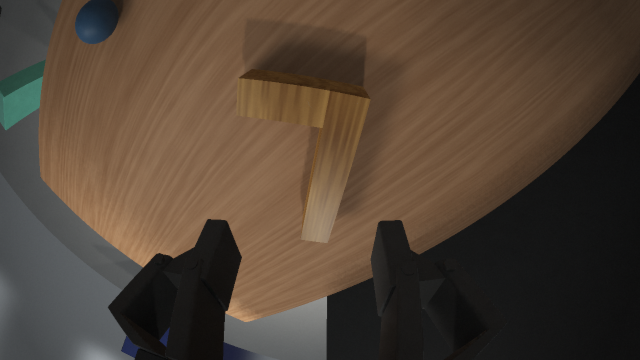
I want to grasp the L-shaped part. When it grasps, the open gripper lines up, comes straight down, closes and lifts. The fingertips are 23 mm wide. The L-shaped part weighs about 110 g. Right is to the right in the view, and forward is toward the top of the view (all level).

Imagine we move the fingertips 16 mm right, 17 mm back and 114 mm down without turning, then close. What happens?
It's held firmly, and lifts cleanly.
